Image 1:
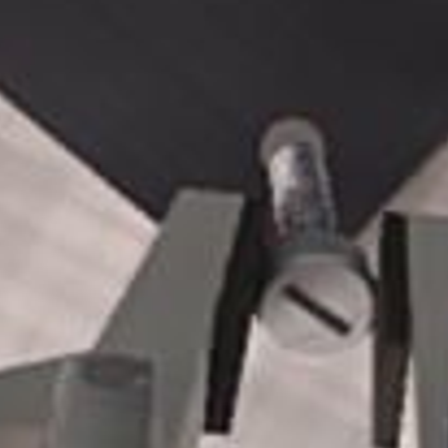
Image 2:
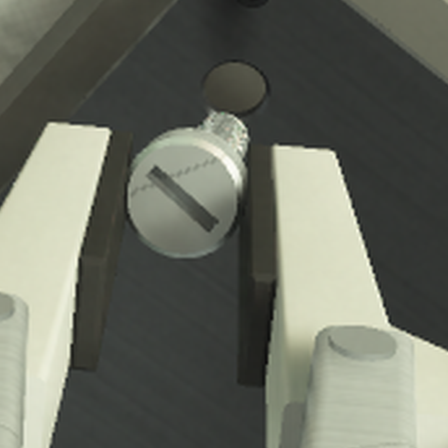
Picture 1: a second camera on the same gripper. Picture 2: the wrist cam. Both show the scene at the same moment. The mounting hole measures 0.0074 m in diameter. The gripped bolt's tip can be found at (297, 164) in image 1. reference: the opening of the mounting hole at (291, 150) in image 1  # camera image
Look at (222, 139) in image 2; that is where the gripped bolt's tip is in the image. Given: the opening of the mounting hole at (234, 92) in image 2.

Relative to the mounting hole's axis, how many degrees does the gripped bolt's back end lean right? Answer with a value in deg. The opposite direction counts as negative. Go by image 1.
5

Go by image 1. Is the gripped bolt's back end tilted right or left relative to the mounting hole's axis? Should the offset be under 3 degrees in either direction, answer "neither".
Right

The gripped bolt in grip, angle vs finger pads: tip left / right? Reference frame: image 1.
Left

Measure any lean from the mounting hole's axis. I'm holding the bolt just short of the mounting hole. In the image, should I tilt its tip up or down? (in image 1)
Down

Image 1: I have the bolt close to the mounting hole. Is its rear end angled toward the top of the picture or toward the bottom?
Bottom

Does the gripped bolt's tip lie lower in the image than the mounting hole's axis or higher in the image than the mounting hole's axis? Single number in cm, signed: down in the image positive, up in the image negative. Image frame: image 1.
0.05

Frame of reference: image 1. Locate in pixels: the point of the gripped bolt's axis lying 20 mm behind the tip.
(309, 247)

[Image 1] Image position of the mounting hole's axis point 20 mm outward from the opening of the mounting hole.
(284, 167)

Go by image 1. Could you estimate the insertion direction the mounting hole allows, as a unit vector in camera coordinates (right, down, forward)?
[-0.01, -0.06, 1.00]

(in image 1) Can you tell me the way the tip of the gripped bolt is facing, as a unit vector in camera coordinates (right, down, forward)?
[-0.10, -0.38, 0.92]

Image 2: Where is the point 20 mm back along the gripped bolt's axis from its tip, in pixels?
(199, 172)

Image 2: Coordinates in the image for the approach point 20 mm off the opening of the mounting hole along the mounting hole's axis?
(231, 177)

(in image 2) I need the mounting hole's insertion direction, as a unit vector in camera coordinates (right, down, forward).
[0.01, -0.43, 0.90]

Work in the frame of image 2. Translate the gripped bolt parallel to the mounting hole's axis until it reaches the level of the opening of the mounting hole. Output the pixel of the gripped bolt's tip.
(225, 88)

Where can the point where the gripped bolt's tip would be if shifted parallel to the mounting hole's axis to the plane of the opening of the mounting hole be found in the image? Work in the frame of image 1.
(301, 154)

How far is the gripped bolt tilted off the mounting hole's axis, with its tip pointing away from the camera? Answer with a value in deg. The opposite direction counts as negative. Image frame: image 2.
19

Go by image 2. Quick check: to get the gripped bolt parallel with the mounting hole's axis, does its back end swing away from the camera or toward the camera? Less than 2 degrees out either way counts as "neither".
Away
